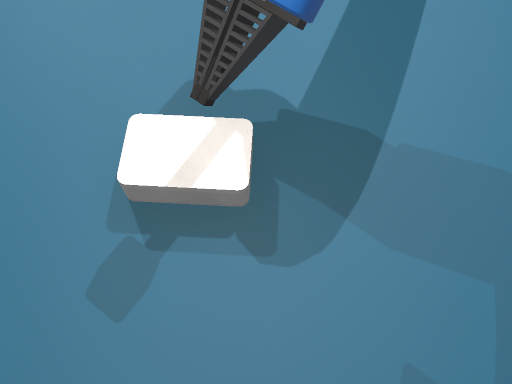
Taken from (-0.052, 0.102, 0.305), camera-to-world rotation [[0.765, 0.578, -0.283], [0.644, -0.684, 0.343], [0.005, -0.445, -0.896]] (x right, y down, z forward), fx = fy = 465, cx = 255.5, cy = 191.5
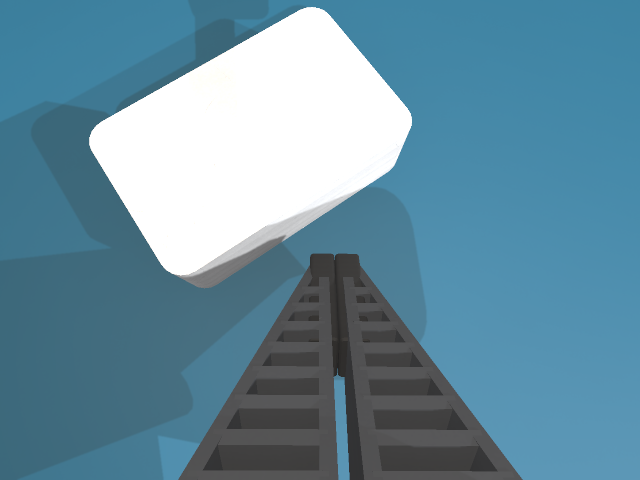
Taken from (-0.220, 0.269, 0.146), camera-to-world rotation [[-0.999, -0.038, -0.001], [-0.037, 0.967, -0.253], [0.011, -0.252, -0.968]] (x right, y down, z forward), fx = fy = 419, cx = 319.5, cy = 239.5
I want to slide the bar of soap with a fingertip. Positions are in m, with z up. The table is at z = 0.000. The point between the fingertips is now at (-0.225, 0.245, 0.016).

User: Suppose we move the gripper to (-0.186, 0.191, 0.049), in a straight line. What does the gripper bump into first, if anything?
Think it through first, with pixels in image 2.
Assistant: Path of the gripper's tip: (333, 270) to (200, 48)
Height above the table: 0.016 m to 0.049 m
After 0.018 m, a finger hits the bar of soap at (282, 214).
Answer: The bar of soap
